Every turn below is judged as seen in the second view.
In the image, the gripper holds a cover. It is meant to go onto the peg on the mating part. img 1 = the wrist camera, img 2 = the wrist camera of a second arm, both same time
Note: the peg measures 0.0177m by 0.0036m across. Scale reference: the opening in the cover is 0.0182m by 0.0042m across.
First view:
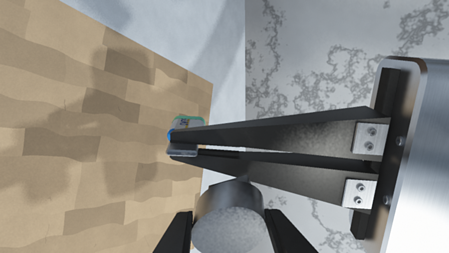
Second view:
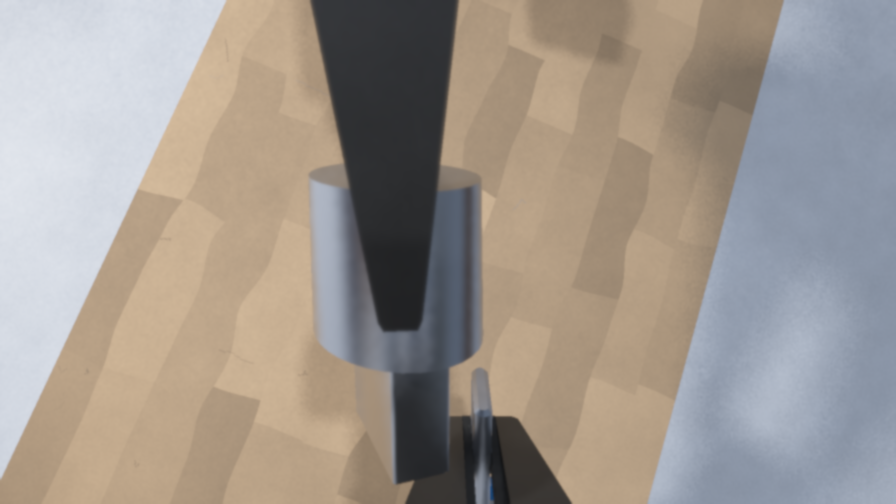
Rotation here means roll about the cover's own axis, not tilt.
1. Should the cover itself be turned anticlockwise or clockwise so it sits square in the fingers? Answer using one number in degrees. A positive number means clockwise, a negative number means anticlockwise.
18
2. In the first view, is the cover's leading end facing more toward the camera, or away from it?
Away
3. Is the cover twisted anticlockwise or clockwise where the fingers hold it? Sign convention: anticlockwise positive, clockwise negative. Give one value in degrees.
18
